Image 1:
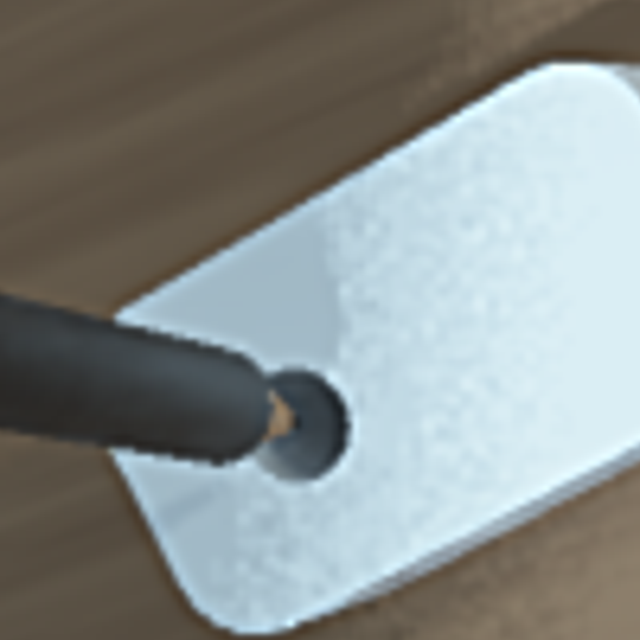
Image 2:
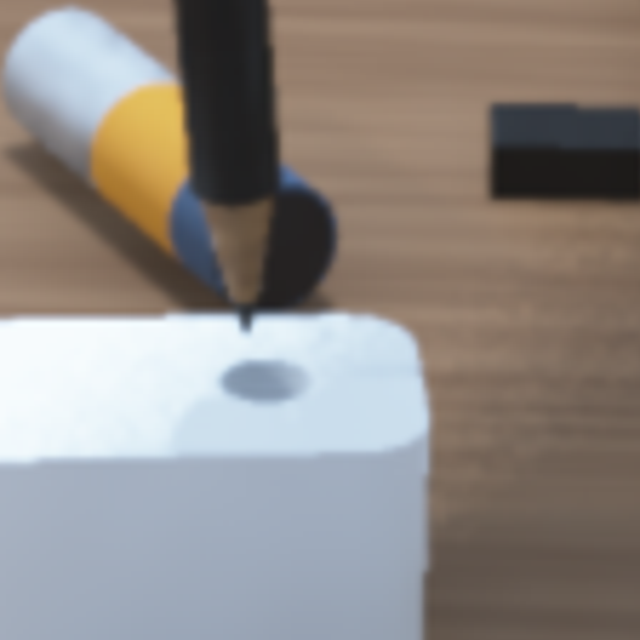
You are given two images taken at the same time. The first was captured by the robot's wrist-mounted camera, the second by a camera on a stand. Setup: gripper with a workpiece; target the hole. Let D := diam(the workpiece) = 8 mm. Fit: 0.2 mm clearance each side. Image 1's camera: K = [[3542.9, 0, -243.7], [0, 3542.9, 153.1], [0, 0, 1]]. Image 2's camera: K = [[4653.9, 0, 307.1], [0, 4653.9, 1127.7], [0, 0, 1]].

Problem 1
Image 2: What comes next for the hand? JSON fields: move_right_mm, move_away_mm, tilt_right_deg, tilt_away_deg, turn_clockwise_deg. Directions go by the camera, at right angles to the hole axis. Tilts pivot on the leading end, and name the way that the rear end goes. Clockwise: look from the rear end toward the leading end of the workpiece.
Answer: {"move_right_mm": 1.7, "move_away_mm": -0.1, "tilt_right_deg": 4, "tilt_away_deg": 7, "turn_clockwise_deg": 0}
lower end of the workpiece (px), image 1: (294, 422)
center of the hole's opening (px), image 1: (295, 425)
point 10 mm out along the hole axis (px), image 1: (246, 436)
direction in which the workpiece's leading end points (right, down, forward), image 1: [0.47, 0.14, 0.87]
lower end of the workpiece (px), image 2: (246, 332)
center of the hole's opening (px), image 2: (265, 380)
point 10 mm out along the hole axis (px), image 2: (266, 276)
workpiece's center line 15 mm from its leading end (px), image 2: (235, 184)
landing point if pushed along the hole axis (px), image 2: (246, 379)
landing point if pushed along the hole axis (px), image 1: (316, 417)
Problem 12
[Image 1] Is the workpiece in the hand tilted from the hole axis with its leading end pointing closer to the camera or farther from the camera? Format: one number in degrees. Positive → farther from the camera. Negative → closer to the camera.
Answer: 2
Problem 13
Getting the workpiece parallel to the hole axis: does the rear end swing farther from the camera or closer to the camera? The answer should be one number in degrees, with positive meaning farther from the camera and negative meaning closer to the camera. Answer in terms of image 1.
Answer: 2
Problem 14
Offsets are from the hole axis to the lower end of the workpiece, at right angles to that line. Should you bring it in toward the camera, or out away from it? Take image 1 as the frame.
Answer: Out away from it
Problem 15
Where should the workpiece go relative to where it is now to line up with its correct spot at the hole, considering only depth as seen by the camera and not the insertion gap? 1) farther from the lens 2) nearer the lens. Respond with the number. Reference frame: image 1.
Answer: 1
